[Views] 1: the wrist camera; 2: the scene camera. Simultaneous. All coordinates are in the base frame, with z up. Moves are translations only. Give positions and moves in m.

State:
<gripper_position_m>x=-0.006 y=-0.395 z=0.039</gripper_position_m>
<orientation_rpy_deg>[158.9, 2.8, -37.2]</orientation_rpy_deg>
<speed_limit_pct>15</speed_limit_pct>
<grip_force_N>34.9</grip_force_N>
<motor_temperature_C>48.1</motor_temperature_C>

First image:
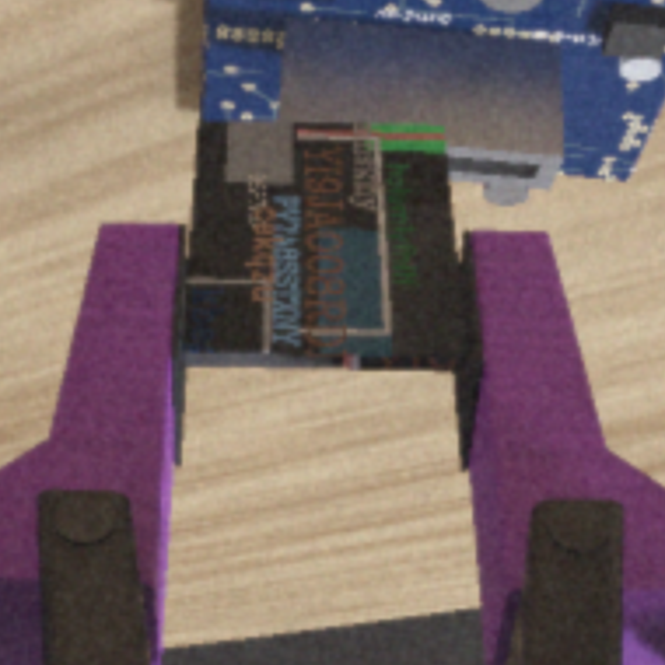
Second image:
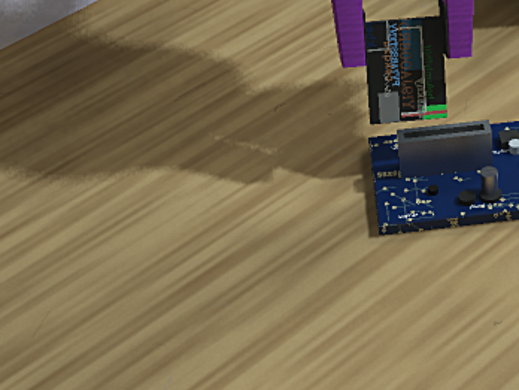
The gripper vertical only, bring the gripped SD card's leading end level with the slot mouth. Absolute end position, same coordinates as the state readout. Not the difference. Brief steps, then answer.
Now at x=-0.006 y=-0.395 z=0.039
Move by x=0.000 y=0.000 z=-0.001
x: -0.006 + 0.000 = -0.006
y: -0.395 + 0.000 = -0.395
z: 0.039 - 0.001 = 0.038
So: x=-0.006 y=-0.395 z=0.038
